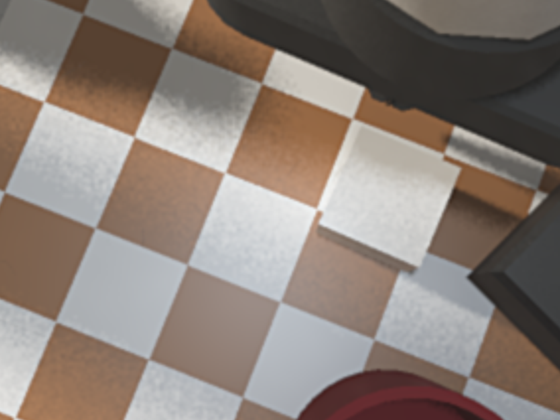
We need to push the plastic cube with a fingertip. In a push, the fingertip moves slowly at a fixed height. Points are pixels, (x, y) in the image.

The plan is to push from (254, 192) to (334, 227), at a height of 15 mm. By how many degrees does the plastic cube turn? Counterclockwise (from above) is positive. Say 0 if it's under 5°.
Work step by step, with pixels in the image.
In the image, it goes mostly right.
The center of mass is at (384, 201).
The push's line passes below the center of mass.
Pushing right, below the center of mass, turns it counterclockwise.
Answer: 24
